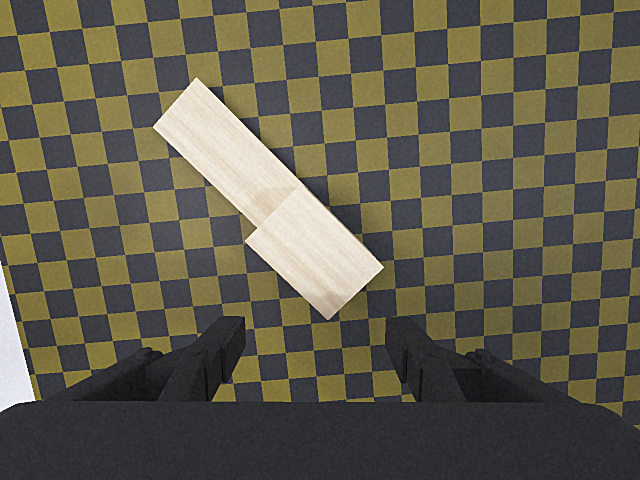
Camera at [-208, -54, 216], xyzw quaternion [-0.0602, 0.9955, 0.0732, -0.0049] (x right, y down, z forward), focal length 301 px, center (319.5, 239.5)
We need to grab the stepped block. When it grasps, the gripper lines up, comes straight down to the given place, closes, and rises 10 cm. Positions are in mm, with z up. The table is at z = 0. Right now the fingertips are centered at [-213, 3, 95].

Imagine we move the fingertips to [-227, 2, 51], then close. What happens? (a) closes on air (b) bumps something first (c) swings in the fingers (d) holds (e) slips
e

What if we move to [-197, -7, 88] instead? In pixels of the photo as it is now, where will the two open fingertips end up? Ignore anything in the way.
[215, 298] and [349, 299]

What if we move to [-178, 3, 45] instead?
[207, 286] and [308, 286]

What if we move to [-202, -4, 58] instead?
[243, 285] and [352, 285]

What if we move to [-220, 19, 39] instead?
[277, 316] and [372, 316]

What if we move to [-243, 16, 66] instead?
[314, 335] and [426, 336]

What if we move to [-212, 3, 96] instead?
[242, 331] and [382, 331]

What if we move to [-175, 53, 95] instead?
[152, 426] and [285, 426]

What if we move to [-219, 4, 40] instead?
[278, 292] and [375, 293]
